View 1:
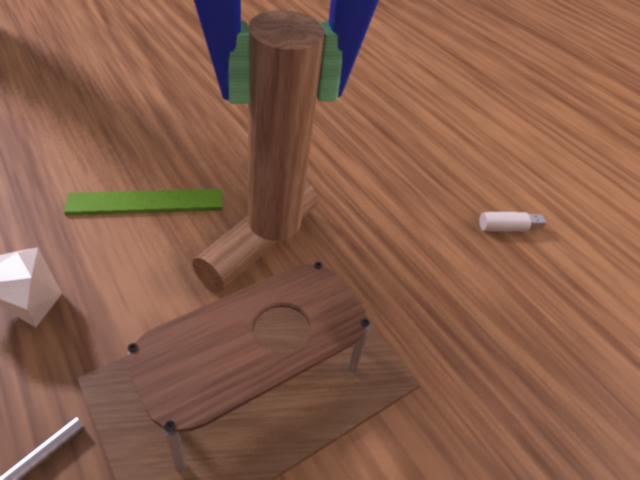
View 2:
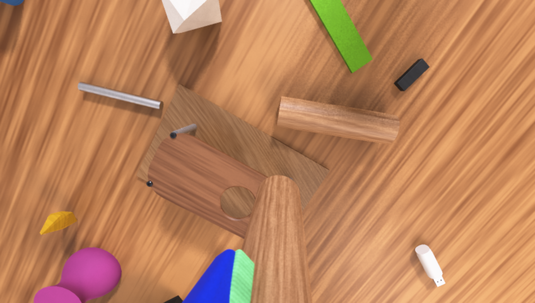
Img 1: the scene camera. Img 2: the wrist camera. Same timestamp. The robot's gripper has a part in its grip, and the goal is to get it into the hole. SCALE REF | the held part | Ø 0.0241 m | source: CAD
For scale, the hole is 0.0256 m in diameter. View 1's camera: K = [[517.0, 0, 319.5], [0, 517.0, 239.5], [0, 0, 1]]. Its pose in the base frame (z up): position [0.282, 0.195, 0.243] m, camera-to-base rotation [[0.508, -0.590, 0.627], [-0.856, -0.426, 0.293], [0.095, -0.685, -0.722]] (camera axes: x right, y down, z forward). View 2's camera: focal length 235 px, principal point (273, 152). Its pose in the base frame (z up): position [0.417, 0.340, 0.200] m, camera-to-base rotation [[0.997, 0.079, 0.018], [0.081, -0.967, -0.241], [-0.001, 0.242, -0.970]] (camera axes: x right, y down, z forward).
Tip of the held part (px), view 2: (278, 195)
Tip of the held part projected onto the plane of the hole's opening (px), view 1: (272, 266)
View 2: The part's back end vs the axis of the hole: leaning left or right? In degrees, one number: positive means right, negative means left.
-3
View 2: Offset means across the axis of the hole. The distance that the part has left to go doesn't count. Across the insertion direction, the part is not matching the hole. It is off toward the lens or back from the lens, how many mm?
Toward the lens, 26.0 mm.
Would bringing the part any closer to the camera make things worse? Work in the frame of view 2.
Yes
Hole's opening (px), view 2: (237, 203)
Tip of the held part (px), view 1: (274, 220)
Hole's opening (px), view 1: (282, 326)
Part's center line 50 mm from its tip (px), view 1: (280, 132)
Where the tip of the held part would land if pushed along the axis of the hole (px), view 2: (277, 175)
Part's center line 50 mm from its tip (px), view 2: (273, 258)
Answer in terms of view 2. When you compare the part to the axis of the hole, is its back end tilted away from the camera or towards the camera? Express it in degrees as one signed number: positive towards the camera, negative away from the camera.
-3
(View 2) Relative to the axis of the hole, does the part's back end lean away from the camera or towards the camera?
Away
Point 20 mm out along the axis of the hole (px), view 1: (284, 300)
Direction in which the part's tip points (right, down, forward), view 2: [0.06, -0.28, 0.96]
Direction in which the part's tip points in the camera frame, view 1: [-0.11, 0.63, 0.77]
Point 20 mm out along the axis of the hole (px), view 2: (232, 217)
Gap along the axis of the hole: 32.7 mm
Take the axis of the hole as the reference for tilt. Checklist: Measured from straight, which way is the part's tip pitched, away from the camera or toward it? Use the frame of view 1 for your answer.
The tip is pitched 4° away from the camera.
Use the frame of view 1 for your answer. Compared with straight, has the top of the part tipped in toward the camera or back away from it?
It has tipped 4 degrees in toward the camera.
